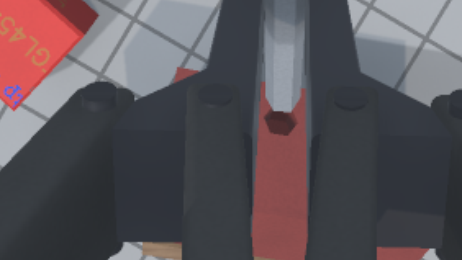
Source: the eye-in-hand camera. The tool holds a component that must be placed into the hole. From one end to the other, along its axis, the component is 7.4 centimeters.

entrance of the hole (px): [280, 119]
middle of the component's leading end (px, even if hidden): [282, 97]
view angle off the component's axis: 22°
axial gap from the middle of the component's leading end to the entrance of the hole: 23 mm
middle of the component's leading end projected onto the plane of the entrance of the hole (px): [270, 136]
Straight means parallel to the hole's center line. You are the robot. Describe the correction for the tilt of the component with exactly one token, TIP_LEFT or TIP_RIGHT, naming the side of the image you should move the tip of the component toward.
TIP_LEFT
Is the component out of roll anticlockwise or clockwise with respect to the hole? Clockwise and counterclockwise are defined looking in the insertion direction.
anticlockwise
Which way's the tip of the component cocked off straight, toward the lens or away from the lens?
Away
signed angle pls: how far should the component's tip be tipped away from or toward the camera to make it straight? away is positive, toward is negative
-3°
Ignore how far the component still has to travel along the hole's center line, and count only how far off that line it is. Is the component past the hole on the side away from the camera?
No
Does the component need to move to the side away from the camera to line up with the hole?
Yes
